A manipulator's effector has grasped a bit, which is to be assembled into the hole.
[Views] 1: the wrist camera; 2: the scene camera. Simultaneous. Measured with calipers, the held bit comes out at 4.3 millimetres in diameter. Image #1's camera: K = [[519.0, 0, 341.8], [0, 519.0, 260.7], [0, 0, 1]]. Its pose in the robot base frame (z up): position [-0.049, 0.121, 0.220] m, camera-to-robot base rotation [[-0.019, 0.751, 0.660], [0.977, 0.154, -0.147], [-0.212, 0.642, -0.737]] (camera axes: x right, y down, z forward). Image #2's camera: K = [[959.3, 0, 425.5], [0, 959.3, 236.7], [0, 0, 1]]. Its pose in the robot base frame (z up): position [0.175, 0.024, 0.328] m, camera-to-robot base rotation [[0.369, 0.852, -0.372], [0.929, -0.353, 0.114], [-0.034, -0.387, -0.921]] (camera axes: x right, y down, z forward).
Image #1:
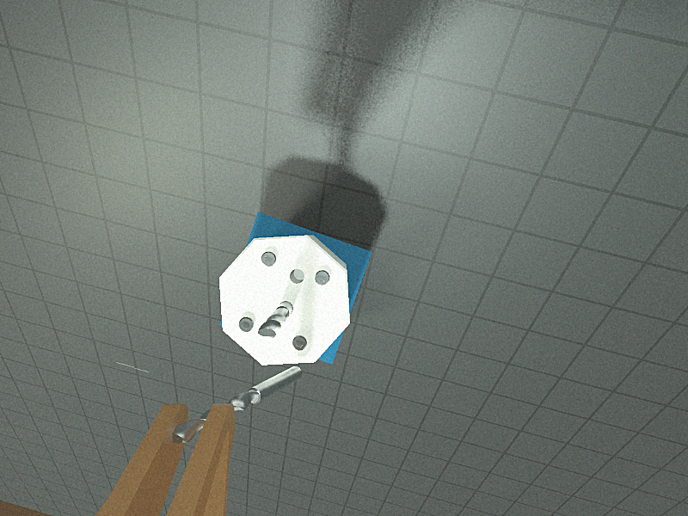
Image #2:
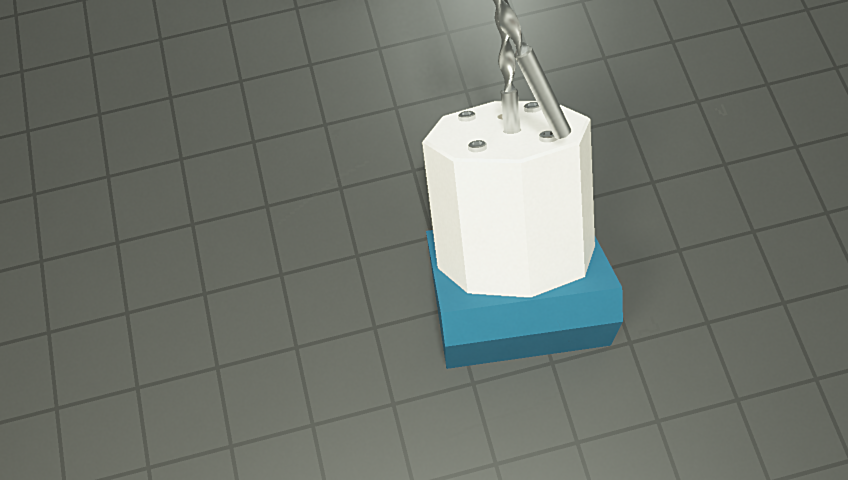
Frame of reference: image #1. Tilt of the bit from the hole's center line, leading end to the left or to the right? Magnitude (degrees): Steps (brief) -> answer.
Leading end at [296, 372]
50 mm back along its center line: [189, 430]
If it were straight, that would be at [275, 435]
The difference has a component of 90.4 px to the left
At about 4.66 px/mm, that's 90.4 / 4.66 = 19.4 mm
Its rear end leans asin(19.4 / 50) = 23° that way, so its leading end points to the right
Answer: 23° right

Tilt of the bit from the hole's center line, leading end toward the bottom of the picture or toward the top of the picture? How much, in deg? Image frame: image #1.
1° up

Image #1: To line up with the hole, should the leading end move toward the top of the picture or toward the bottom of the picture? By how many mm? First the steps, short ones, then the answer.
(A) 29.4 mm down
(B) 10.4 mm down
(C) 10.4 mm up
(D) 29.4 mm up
Leading end at [296, 372], hole at [297, 276]
Gap along the axis ≈ 4.0 mm
Pushed straight in, it lands at [297, 369]
Its miss has a component of 93.1 px toward the bottom of the picture
Scale that way ≈ 3.17 px/mm
Offset = 93.1 / 3.17 = 29.4 mm
Answer: D
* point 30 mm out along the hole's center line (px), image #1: [286, 285]
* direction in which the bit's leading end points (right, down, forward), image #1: [0.39, -0.05, 0.92]
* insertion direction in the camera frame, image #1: [0.00, -0.05, 1.00]
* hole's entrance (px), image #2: [505, 116]
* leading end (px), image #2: [563, 134]
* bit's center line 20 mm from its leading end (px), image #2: [530, 66]
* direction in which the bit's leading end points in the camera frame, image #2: [0.45, 0.70, 0.55]
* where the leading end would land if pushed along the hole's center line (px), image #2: [564, 150]
